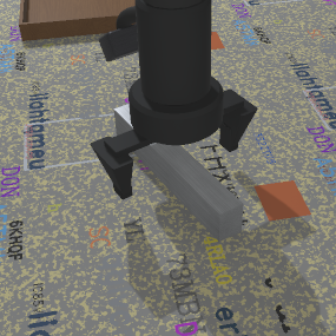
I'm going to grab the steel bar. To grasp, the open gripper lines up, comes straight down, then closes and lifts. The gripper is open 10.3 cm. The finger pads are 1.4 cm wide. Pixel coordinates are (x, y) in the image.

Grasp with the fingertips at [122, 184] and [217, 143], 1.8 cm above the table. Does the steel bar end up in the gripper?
Yes.
